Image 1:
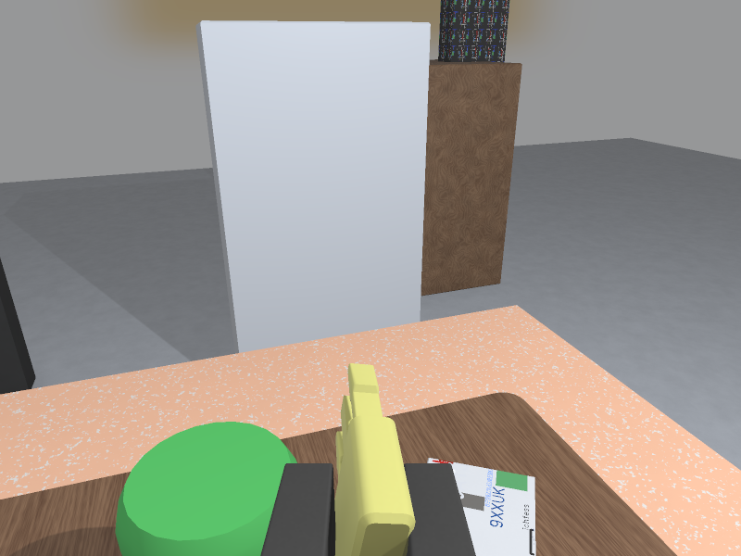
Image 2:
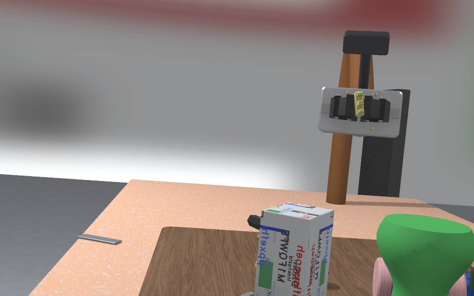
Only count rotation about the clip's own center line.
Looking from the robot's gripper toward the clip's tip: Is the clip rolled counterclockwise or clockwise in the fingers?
Clockwise

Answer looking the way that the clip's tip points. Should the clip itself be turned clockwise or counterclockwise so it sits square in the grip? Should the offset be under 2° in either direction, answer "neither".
Counterclockwise

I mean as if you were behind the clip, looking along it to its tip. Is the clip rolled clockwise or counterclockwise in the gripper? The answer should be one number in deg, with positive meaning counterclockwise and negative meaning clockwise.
-9.5
